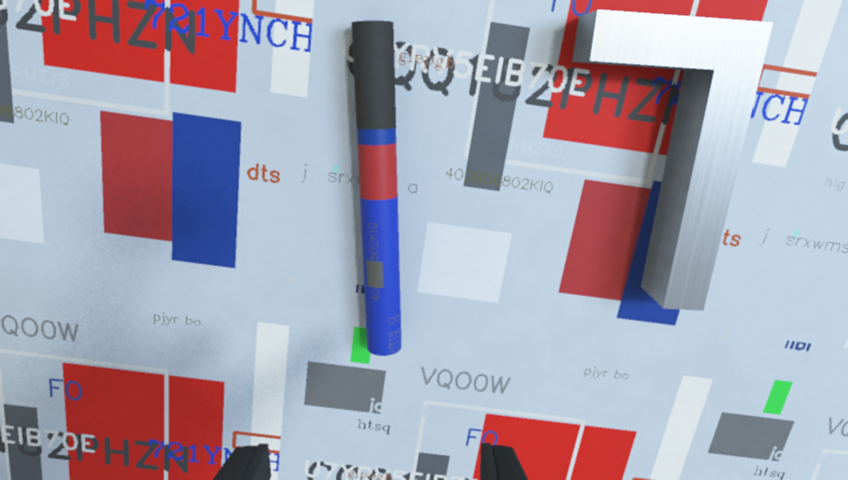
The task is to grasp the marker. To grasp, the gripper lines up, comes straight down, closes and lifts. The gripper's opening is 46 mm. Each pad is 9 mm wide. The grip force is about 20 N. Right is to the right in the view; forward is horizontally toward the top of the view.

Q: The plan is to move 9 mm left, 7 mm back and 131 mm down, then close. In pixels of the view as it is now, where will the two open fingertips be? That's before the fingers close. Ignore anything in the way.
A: (328, 274) and (429, 274)

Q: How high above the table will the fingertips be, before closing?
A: 2 mm

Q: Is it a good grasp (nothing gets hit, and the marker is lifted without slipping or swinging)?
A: Yes.
